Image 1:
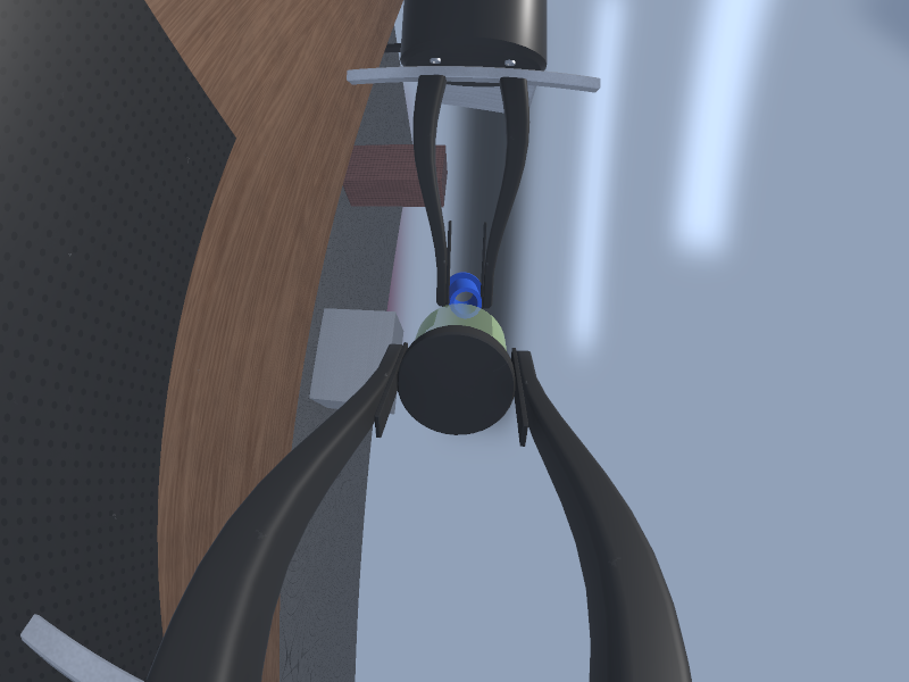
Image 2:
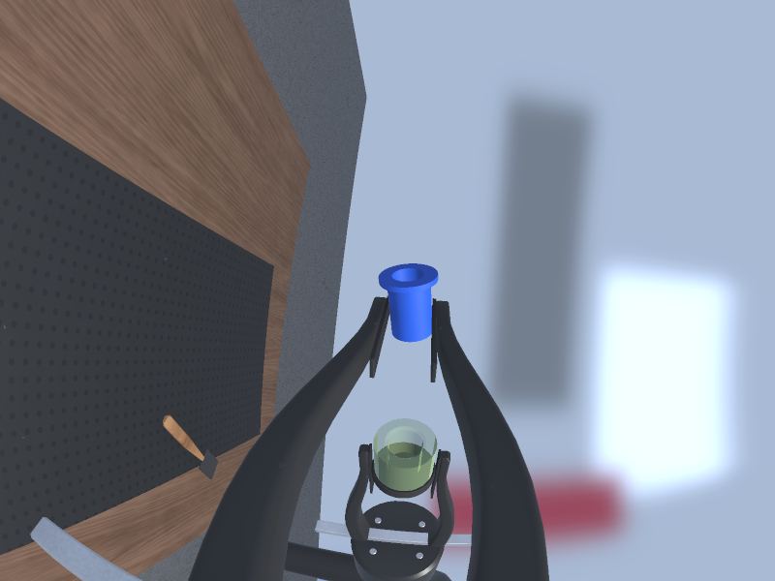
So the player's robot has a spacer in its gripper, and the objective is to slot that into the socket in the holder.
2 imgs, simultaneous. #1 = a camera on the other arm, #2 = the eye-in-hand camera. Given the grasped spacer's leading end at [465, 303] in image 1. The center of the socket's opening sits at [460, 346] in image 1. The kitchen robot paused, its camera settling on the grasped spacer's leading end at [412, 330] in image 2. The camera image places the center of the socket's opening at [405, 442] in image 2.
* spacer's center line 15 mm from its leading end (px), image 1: [463, 295]
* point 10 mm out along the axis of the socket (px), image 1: [461, 334]
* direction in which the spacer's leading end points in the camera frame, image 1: [0.05, 0.36, -0.93]
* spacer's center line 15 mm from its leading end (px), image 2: [409, 295]
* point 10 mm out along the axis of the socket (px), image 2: [406, 429]
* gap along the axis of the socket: 62.7 mm
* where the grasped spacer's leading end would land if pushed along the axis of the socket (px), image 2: [406, 433]
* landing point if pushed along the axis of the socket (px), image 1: [459, 361]

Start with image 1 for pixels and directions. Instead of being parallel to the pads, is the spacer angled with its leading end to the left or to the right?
right

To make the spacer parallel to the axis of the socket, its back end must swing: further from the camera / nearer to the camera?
nearer

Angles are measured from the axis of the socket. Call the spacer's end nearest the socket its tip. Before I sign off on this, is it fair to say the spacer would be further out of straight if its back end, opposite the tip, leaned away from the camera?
Yes

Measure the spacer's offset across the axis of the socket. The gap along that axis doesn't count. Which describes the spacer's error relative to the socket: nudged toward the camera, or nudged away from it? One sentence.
It's nudged away from the camera.

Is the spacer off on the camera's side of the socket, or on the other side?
the other side
